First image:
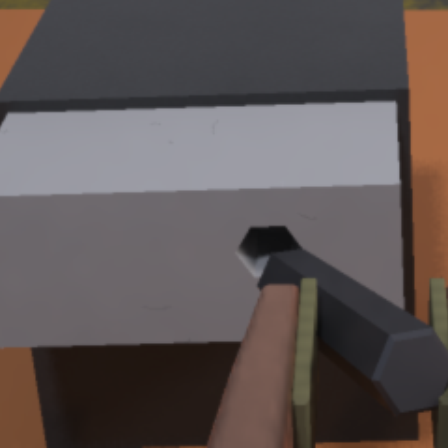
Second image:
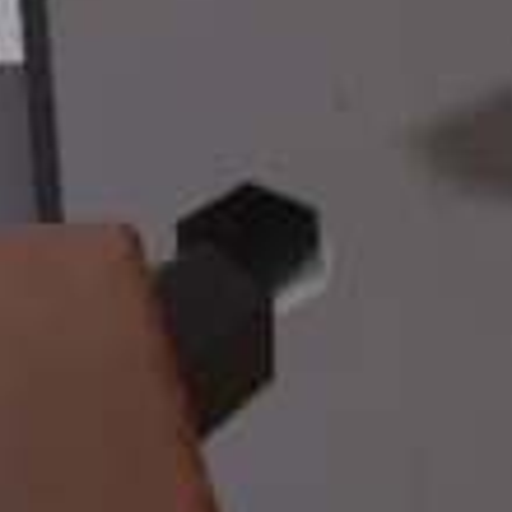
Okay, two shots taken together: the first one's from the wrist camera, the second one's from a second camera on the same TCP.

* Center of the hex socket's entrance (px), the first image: (269, 251)
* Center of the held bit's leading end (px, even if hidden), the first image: (288, 279)
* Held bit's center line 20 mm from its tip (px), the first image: (333, 312)
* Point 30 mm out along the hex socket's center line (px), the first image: (251, 410)
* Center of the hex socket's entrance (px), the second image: (252, 254)
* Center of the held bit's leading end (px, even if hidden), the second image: (209, 322)
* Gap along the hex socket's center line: 10.3 mm
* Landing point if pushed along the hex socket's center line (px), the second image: (195, 206)
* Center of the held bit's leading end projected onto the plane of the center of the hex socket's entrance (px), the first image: (292, 232)
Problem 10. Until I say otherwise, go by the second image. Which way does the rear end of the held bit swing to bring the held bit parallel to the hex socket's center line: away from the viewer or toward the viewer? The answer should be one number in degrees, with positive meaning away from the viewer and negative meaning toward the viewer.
23
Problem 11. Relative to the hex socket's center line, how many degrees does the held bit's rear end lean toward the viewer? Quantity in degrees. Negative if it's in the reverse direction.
23
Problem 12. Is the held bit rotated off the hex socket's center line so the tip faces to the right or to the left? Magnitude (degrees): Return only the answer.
23 degrees right
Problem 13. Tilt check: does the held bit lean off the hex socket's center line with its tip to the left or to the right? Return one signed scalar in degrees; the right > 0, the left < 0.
23
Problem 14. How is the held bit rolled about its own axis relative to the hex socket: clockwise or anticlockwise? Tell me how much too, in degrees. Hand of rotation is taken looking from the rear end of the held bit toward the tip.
2 degrees clockwise
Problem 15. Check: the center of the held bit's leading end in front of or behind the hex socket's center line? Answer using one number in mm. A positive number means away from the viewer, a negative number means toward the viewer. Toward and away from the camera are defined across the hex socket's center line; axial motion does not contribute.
-3.6
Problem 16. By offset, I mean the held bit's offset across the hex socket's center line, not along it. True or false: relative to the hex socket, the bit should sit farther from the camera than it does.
True
